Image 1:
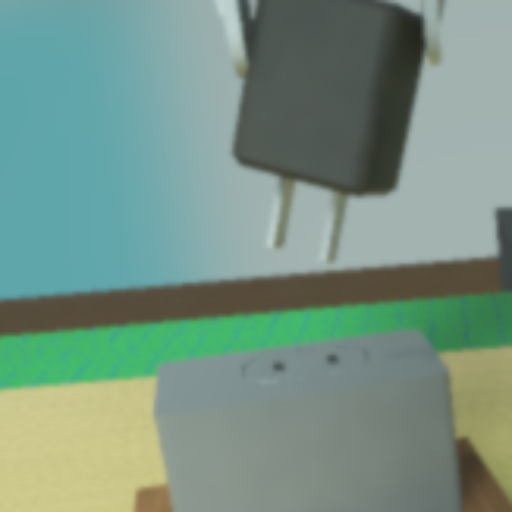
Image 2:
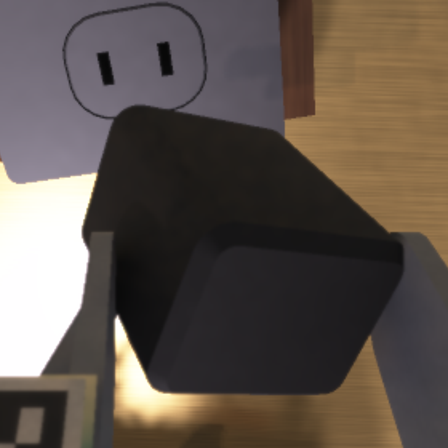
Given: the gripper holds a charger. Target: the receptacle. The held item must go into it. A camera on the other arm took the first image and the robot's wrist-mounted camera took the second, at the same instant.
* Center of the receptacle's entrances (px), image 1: [305, 362]
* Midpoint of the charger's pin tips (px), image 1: [301, 255]
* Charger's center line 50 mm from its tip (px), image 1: [344, 23]
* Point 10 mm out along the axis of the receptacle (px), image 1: [299, 321]
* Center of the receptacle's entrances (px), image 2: [135, 64]
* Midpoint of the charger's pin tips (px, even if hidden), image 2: [148, 143]
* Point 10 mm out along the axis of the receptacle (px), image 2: [134, 84]
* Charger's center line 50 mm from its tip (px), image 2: [266, 301]
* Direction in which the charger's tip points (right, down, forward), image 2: [-0.30, -0.56, 0.77]
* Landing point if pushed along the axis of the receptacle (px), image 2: [149, 84]
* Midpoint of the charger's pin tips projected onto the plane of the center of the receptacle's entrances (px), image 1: [316, 367]

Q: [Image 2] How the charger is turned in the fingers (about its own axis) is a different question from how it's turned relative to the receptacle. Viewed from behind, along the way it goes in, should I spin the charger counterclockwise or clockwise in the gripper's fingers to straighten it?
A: counterclockwise

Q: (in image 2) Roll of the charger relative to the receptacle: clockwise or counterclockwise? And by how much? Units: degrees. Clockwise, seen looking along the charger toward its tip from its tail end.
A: Clockwise, 28°

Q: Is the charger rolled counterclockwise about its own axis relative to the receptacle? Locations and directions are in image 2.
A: No

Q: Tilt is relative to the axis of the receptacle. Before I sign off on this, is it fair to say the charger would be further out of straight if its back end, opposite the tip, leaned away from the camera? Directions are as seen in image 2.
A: No

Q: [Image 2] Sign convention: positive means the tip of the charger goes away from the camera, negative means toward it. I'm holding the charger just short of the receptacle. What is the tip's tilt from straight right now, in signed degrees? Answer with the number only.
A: 3

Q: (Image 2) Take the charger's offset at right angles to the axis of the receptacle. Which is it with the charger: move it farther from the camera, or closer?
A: Move it closer to the camera, 4.4 mm.

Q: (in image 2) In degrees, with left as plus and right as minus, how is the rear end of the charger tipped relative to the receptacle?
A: -18°

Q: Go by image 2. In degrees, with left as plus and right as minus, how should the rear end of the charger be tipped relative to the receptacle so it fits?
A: +18°
